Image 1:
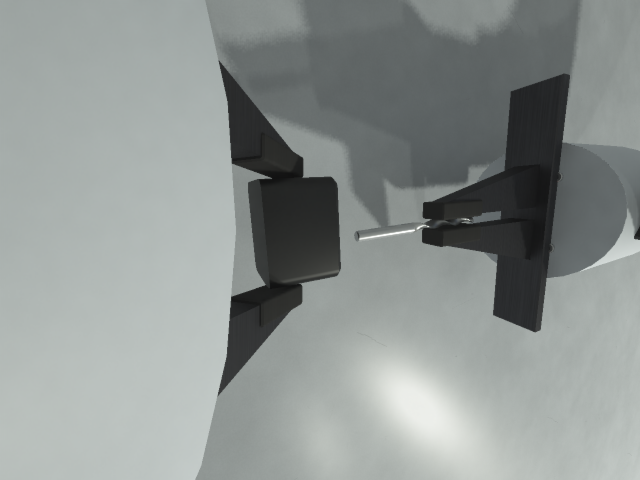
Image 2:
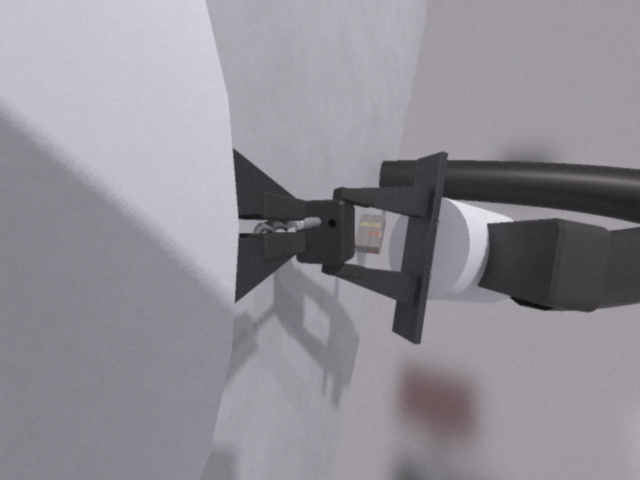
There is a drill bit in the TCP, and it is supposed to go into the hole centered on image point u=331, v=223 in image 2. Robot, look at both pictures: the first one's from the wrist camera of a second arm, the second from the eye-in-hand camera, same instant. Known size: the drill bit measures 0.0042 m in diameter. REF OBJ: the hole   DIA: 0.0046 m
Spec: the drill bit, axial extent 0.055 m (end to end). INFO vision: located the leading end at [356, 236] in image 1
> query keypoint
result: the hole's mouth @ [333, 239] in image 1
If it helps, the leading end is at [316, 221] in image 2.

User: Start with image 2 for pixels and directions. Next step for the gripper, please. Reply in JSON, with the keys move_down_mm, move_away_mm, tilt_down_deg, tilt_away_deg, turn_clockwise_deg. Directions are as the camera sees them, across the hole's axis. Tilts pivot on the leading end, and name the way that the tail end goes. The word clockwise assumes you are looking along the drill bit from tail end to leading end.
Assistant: {"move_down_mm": 0.9, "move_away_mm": -3.9, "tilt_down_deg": -2, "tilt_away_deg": 5, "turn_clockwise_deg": 0}
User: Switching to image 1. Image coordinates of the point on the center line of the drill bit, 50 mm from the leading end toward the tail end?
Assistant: [461, 220]
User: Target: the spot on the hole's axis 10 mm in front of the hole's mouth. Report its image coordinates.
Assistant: [358, 235]
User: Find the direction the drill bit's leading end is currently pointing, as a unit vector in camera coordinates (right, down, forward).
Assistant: [-0.95, 0.14, -0.29]
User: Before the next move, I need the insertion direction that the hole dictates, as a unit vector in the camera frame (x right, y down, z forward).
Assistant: [-0.92, 0.12, -0.38]
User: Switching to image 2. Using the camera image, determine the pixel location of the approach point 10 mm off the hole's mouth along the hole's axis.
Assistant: [325, 223]
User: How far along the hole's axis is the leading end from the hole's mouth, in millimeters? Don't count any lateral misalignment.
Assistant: 11 mm
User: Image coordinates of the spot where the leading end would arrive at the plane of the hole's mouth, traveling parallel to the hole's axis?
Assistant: [324, 221]
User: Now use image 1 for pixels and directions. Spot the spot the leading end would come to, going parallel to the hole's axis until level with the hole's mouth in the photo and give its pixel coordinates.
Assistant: [329, 240]
